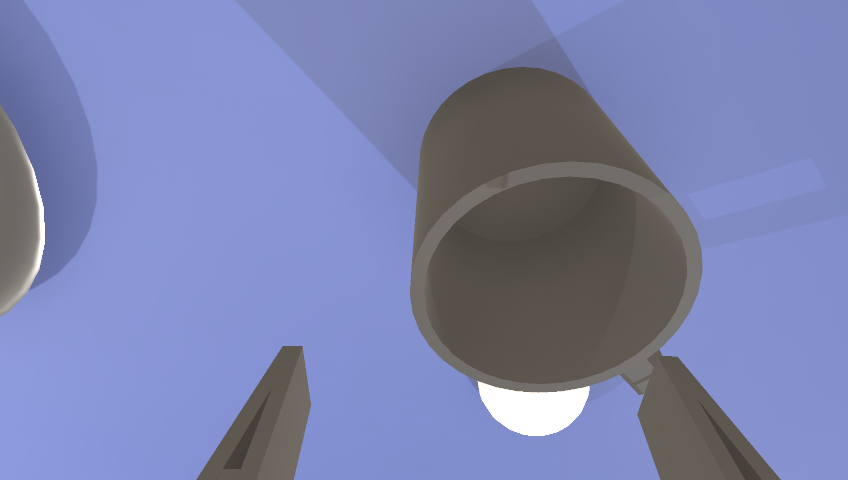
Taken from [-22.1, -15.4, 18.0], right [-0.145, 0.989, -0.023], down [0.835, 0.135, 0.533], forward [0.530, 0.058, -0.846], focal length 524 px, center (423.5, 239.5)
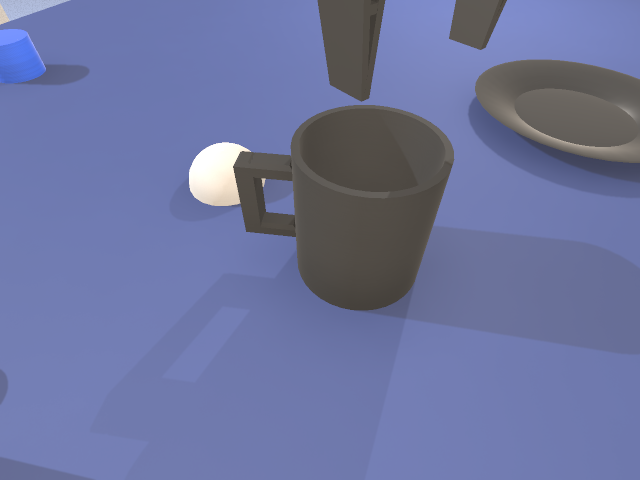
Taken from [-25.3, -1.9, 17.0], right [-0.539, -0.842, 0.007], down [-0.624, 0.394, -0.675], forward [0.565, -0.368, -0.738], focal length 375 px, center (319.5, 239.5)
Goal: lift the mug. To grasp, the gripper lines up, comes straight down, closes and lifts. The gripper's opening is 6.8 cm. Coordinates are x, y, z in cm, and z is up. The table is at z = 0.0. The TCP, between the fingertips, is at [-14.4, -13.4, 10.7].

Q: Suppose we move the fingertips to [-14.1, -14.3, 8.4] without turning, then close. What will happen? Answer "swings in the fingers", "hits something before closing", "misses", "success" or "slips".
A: misses

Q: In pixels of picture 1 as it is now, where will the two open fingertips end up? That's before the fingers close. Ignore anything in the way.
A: [289, 305] and [575, 313]
